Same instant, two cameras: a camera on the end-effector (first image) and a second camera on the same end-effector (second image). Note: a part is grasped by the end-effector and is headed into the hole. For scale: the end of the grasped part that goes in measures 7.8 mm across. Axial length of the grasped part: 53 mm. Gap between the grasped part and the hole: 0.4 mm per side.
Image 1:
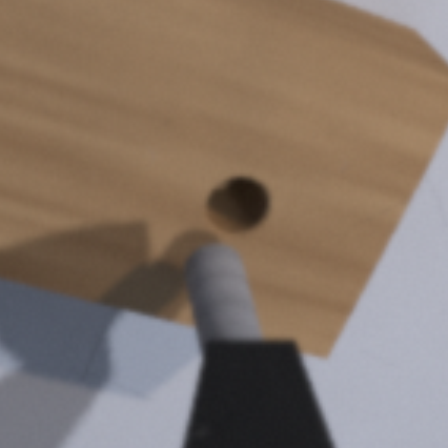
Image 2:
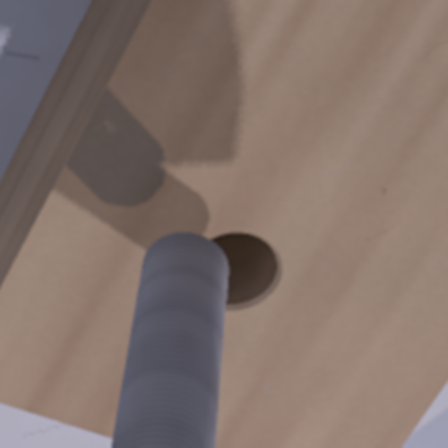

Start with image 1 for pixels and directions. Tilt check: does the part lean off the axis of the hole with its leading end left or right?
right
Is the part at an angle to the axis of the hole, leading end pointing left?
no
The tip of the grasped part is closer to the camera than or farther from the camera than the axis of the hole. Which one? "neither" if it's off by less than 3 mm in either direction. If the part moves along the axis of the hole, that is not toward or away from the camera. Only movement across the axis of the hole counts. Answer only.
farther
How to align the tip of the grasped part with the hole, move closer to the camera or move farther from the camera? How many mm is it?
closer, 3.6 mm
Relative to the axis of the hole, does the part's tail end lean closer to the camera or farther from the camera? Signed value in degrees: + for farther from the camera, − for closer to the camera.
8
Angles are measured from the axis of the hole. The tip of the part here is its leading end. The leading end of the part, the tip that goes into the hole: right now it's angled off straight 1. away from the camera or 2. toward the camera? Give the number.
2
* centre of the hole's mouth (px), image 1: [237, 206]
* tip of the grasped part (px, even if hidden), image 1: [212, 263]
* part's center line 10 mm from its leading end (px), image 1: [224, 314]
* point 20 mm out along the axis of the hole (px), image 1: [272, 286]
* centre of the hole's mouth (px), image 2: [234, 271]
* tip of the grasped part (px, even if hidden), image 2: [185, 264]
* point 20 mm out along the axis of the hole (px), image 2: [261, 415]
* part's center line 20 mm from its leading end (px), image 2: [168, 407]
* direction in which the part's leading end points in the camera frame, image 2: [0.07, -0.40, 0.91]
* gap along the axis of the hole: 5.0 mm
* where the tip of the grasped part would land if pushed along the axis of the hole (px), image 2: [181, 232]
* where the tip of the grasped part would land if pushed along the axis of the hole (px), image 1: [205, 244]
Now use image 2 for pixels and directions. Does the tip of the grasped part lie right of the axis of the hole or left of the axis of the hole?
left
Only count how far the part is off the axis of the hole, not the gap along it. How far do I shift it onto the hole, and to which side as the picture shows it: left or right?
4.4 mm to the right
